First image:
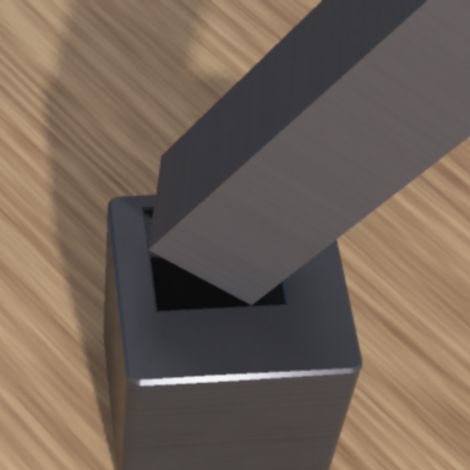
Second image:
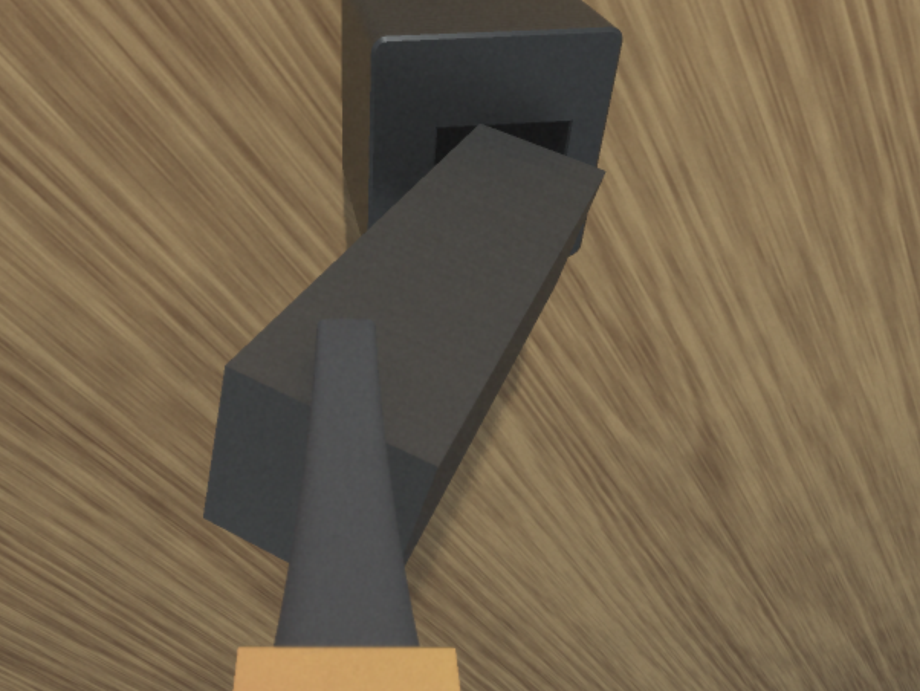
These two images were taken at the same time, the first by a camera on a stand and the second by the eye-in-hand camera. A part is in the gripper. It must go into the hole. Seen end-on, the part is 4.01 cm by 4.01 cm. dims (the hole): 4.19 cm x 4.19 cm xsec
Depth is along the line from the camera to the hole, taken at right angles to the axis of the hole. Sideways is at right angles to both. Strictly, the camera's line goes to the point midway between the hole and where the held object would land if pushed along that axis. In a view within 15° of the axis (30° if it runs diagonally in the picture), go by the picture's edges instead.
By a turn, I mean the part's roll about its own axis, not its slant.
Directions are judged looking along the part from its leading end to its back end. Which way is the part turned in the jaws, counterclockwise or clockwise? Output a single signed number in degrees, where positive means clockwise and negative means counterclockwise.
-11
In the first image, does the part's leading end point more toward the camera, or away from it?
Away
